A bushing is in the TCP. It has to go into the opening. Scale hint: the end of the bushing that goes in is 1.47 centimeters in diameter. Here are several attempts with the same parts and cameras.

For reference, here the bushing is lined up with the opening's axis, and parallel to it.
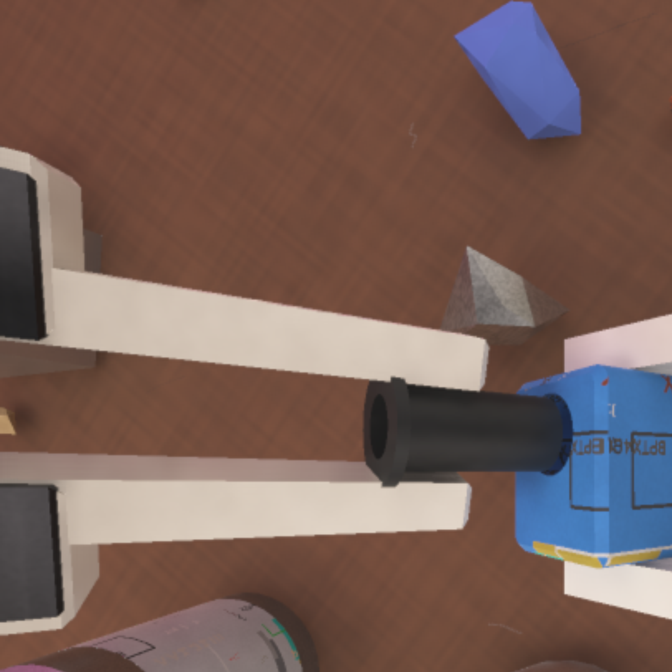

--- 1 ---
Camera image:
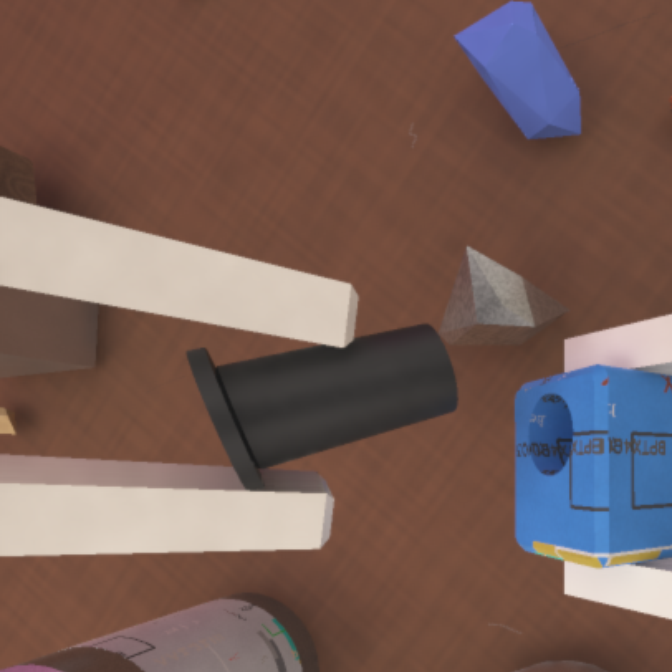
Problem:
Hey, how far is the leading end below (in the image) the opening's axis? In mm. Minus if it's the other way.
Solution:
-10.1

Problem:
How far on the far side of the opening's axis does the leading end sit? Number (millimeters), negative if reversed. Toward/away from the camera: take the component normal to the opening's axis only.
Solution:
-3.3

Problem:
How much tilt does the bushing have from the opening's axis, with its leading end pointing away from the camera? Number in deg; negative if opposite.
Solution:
-4
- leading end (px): (438, 368)
